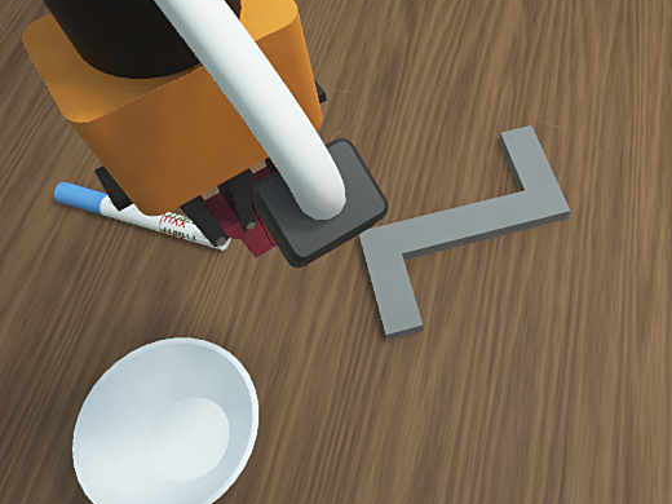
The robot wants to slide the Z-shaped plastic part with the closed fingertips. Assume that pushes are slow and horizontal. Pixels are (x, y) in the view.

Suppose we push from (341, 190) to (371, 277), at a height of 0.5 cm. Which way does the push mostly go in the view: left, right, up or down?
down

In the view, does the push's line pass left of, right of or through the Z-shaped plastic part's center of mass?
Left of it

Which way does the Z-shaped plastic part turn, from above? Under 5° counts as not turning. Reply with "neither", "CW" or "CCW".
CCW
